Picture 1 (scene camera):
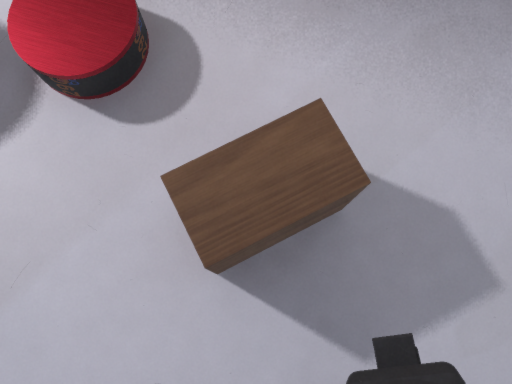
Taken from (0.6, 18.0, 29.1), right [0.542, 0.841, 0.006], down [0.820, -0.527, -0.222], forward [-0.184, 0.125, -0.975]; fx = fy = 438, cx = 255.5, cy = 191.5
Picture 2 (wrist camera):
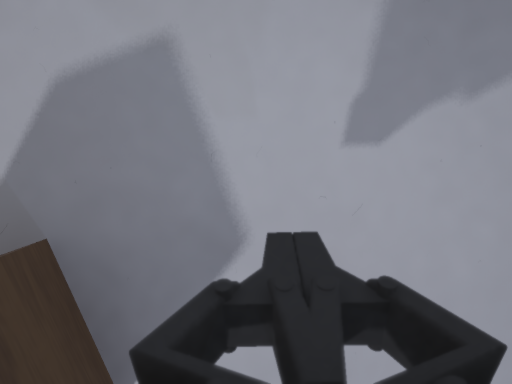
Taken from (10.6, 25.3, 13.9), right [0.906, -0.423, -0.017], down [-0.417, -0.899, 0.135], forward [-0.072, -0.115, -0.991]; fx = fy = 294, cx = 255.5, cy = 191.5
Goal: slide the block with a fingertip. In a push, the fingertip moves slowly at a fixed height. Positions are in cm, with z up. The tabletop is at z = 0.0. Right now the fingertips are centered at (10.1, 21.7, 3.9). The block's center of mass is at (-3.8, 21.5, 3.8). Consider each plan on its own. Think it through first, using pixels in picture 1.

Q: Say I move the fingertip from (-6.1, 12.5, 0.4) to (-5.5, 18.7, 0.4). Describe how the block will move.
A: Center of mass: (263, 195)
Path: (127, 249) to (213, 206)
Looking along the push, its line passes 1.5 cm left of the center of mass.
Pushing on the left turns it clockwise.
Answer: It slides, and turns clockwise by about 10° (seen from above).

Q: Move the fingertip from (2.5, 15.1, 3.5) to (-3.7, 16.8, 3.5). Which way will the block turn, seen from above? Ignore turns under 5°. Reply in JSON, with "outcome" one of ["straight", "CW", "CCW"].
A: Center of mass: (263, 195)
Path: (229, 351) to (198, 239)
Looking along the push, its line passes 4.4 cm left of the center of mass.
Pushing on the left turns it clockwise.
Answer: {"outcome": "CW"}
